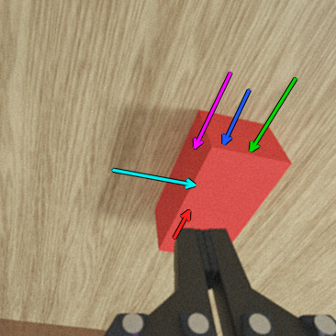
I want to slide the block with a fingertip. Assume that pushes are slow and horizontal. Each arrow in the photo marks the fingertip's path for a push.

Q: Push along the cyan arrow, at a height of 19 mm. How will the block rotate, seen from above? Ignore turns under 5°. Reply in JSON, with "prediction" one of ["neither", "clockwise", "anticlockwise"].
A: {"prediction": "neither"}
